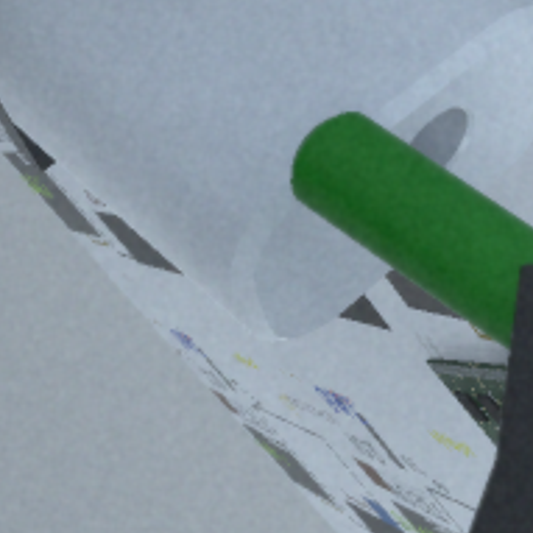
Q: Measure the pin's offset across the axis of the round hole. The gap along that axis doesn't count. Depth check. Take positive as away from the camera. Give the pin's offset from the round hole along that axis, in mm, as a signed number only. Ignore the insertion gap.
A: -23.0
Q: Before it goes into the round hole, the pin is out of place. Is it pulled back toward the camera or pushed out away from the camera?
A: Pulled back
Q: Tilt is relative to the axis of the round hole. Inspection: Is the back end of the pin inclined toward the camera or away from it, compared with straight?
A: The back end is inclined 5° toward the camera.
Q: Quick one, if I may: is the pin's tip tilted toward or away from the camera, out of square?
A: Away
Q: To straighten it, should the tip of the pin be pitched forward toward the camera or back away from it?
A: The tip should be pitched forward toward the camera.
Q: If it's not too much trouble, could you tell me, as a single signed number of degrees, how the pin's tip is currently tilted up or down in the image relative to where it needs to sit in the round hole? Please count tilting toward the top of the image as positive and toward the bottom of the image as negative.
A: -4°
